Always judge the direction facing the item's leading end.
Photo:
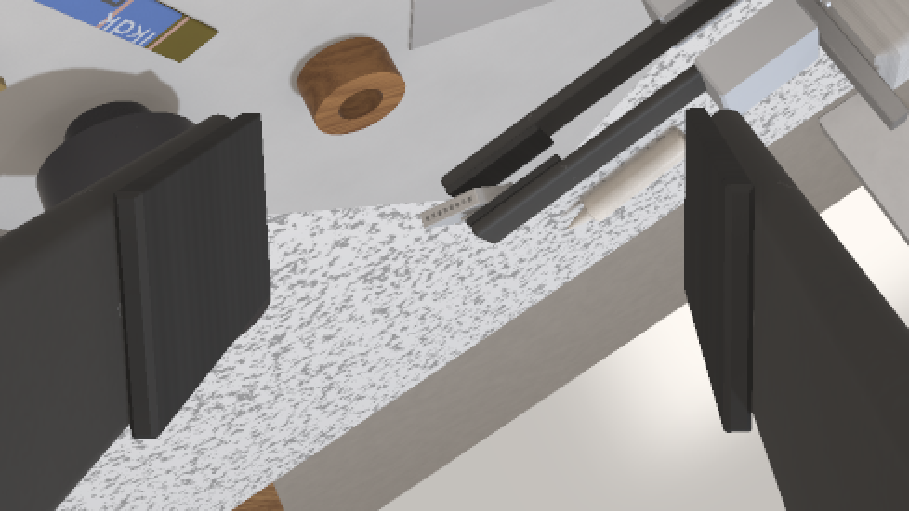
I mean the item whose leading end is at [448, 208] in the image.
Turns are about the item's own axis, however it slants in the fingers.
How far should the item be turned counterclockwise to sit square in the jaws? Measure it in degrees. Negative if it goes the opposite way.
18
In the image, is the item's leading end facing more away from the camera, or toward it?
Toward
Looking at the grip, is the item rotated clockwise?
Yes
